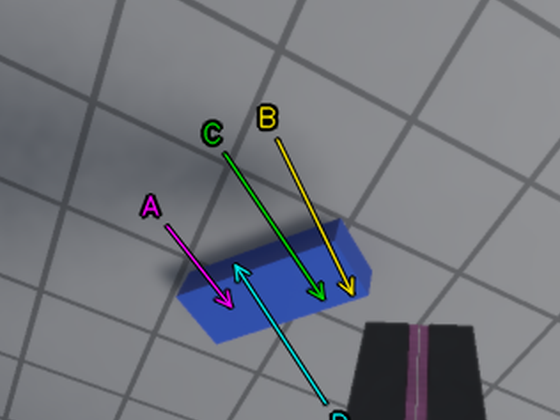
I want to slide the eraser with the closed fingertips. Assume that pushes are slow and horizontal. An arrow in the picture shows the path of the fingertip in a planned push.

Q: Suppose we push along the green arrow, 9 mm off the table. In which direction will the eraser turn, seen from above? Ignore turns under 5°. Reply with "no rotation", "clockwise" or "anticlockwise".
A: clockwise

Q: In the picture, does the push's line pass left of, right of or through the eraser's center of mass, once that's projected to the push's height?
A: Right of it

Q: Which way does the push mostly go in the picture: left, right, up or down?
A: down

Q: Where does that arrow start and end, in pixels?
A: From [224, 153] to [323, 298]
